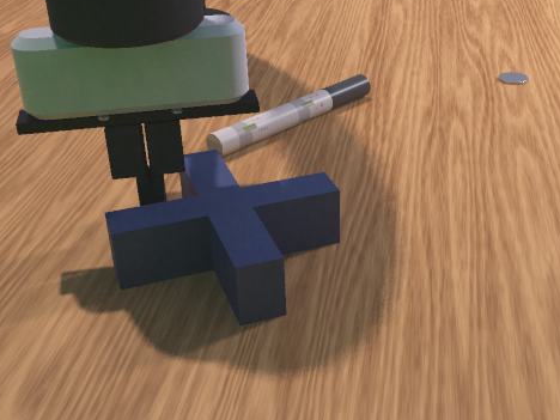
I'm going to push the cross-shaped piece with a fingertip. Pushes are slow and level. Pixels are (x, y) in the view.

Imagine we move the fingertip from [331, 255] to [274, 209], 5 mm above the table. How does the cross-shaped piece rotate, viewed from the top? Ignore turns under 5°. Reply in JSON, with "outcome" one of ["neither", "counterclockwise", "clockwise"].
{"outcome": "counterclockwise"}
